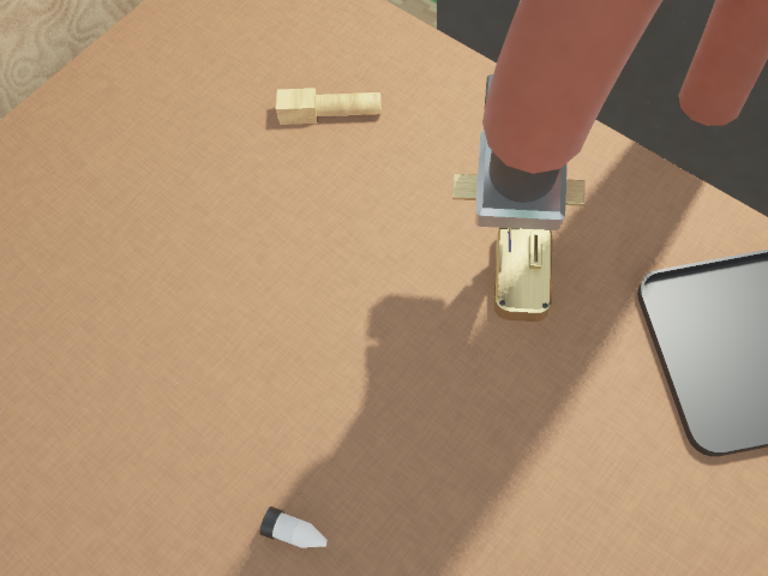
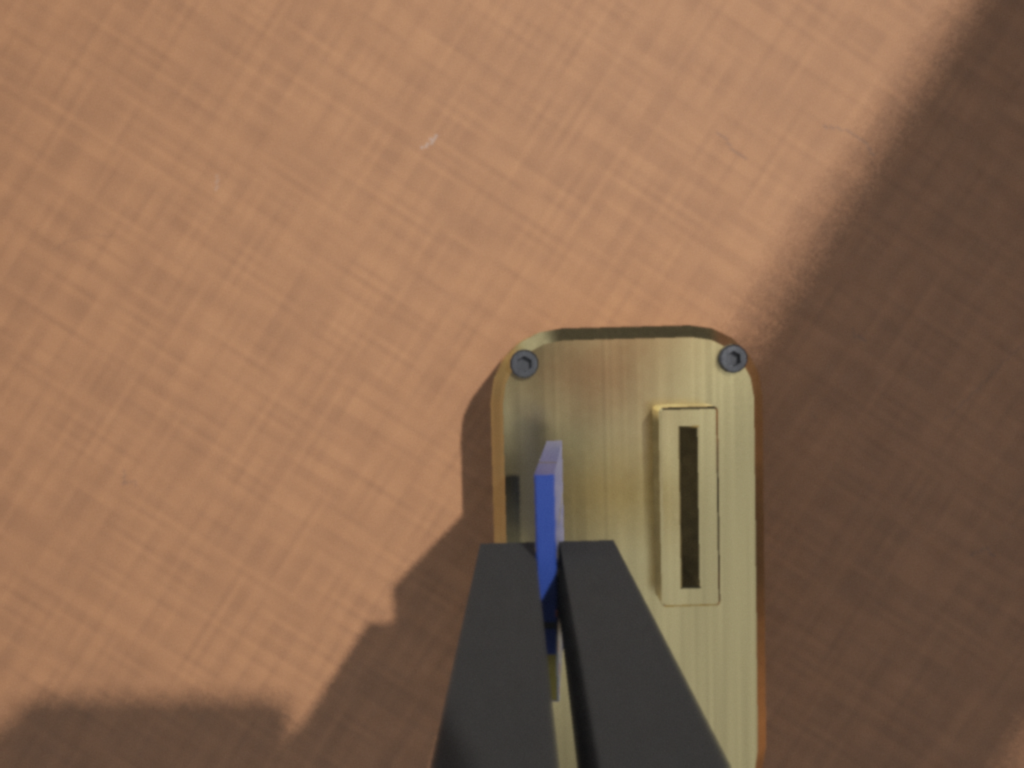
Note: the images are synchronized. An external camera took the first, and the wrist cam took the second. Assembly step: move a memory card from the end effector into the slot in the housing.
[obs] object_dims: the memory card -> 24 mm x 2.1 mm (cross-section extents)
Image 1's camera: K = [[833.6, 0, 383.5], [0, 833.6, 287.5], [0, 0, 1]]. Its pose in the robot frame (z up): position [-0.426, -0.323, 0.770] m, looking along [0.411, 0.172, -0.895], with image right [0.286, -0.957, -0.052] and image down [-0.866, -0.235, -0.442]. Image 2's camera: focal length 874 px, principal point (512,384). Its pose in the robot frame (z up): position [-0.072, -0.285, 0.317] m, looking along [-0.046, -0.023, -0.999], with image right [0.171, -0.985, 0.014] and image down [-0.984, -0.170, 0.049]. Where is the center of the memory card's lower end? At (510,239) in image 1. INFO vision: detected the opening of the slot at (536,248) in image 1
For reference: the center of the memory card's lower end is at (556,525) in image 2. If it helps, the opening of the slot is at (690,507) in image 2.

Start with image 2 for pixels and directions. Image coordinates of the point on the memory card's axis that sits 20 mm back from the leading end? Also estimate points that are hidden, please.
(550,560)

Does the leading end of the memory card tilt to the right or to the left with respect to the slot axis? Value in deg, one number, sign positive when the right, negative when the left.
6

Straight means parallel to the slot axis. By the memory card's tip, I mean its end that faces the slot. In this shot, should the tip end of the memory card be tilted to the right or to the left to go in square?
It should be tilted to the left.

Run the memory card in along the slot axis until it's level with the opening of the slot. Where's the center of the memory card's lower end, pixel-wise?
(551,510)

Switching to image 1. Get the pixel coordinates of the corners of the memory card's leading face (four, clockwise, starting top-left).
(509,226), (512,226), (511,252), (508,252)

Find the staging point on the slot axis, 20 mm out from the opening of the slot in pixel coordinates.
(539,235)

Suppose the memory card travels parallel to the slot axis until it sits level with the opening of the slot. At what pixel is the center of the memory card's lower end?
(509,246)

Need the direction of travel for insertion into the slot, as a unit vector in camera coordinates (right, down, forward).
[0.05, 0.44, 0.90]

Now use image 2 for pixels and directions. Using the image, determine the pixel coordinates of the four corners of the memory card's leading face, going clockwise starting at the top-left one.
(546,440), (561,440), (565,609), (550,609)

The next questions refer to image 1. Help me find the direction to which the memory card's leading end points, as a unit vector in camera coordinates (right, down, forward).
[0.15, 0.45, 0.88]

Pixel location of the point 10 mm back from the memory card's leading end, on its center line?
(510,233)

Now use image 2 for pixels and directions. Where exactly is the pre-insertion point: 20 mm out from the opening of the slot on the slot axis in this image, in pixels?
(723,536)
